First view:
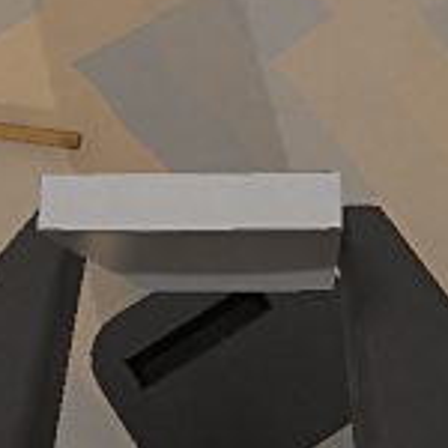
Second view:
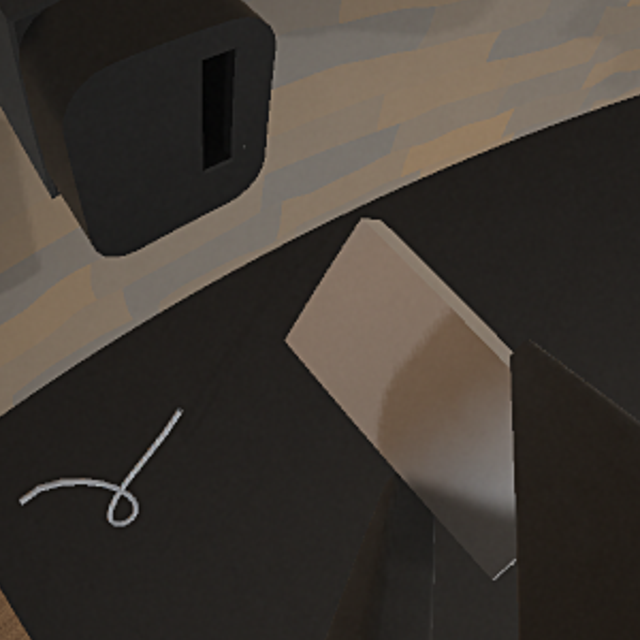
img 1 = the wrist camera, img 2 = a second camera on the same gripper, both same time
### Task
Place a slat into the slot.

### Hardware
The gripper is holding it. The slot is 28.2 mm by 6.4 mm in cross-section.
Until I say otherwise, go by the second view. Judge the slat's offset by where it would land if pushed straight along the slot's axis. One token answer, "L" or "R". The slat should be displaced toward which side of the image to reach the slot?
R

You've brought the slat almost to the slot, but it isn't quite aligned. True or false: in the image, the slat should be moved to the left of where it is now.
False

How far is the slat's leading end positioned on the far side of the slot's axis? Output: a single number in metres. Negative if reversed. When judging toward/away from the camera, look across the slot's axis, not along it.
0.0074

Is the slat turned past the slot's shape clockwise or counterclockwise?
clockwise

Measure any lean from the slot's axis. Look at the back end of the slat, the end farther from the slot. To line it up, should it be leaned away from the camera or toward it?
Away
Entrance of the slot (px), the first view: (199, 333)
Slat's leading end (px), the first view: (239, 273)
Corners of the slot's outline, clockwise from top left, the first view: (126, 358), (253, 278), (272, 306), (144, 387)
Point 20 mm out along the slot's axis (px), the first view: (194, 319)
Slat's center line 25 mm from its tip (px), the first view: (221, 249)
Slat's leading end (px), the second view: (330, 281)
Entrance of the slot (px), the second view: (219, 114)
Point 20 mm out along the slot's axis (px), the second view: (275, 178)
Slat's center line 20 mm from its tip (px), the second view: (402, 360)
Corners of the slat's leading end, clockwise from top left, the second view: (361, 217), (380, 219), (304, 337), (284, 340)
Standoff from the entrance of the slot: 0.0388 m
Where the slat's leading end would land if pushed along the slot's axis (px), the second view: (217, 147)
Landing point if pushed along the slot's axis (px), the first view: (239, 310)
